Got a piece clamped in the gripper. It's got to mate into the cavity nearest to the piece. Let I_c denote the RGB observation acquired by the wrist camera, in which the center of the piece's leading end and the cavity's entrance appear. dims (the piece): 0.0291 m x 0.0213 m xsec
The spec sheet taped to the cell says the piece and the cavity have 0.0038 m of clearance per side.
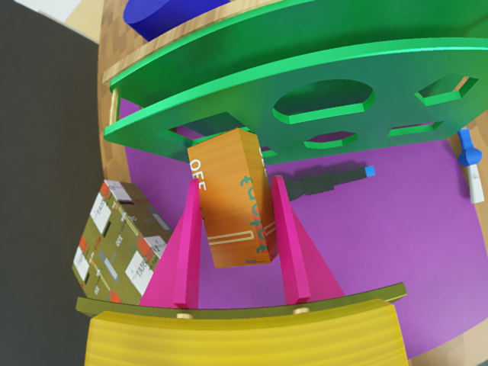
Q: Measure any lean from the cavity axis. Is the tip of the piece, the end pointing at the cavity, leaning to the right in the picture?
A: No

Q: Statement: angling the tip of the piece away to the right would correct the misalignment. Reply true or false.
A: true

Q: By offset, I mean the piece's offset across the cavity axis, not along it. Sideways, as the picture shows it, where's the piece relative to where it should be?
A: Too far right

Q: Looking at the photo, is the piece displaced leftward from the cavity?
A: No

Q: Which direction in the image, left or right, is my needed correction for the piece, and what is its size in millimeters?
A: Left, 8.1 mm

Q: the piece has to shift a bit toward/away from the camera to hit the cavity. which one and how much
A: toward, 2.2 mm

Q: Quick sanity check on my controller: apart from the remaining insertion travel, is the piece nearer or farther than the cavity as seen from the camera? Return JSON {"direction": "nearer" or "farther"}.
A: {"direction": "farther"}

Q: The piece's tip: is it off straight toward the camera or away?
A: Toward, by 3°.

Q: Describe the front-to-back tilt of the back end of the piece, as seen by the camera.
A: Leaning away from the camera

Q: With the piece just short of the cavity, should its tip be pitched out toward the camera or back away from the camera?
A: Back away from the camera
